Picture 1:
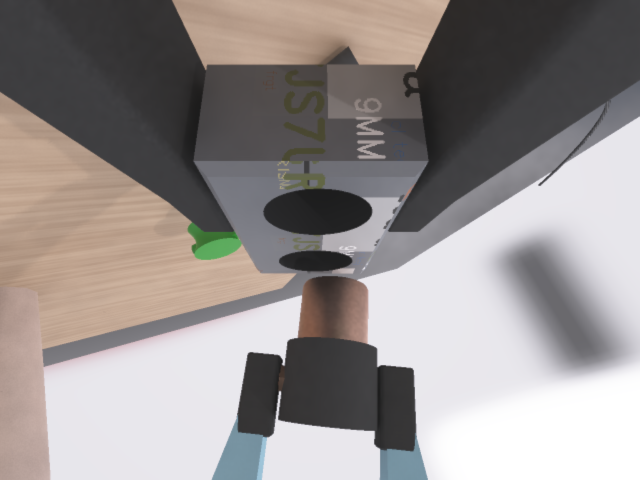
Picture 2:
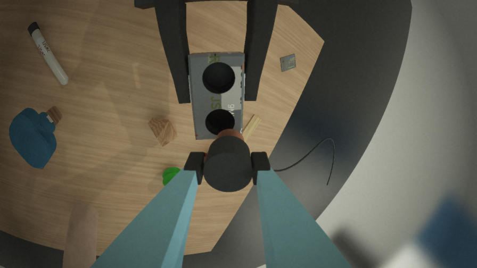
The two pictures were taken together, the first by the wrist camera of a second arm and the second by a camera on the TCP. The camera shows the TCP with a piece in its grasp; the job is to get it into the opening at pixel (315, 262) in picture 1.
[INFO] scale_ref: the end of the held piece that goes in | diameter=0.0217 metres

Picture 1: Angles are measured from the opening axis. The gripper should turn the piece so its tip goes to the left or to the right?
So the tip goes to the left.
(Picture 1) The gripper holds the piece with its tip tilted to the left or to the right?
The tip is tilted to the right.
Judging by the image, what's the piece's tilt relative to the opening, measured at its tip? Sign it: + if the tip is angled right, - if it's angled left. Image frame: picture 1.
5°
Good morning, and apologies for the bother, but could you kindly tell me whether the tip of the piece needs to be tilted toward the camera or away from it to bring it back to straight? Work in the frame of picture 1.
Toward
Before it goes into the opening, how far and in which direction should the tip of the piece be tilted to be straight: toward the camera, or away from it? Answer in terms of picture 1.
7° toward the camera
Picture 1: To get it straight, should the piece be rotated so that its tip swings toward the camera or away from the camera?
Toward the camera
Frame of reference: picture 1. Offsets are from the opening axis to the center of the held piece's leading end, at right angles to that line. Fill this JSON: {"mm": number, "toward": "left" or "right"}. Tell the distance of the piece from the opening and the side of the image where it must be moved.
{"mm": 6.2, "toward": "left"}
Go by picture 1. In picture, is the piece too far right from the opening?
Yes
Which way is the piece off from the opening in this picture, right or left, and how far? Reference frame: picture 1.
Right, 6.2 mm
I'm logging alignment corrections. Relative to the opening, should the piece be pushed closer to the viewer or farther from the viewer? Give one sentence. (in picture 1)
It should be pushed closer to the viewer.
